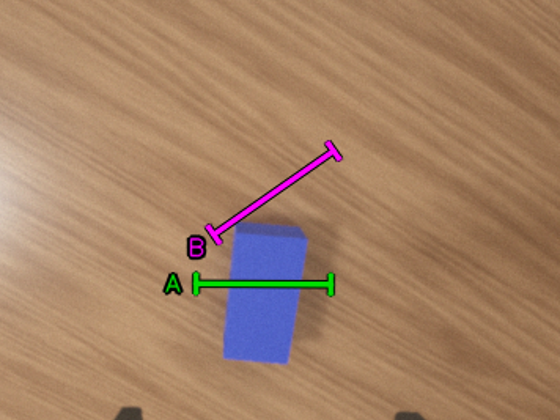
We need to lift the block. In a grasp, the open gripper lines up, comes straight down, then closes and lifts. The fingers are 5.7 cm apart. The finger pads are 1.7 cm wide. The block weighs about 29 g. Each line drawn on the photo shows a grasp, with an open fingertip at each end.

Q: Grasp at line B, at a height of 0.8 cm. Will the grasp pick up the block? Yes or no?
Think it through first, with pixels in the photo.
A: Open fingertips: (213, 234) and (333, 150)
Way in: clear.
The fingers overlap it by 1.3 cm from their tips.
They only catch its edge, so the first finger pushes it aside.
Answer: No
